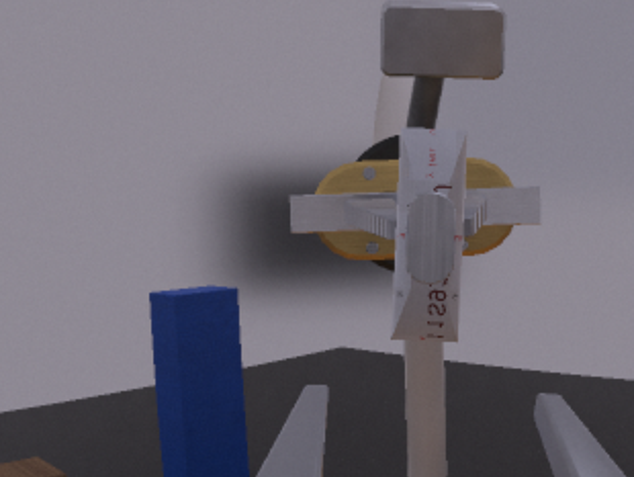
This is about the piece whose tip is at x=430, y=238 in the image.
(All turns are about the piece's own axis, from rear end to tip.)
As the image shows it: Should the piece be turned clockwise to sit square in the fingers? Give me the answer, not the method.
no
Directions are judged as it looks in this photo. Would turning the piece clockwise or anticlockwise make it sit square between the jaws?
anticlockwise
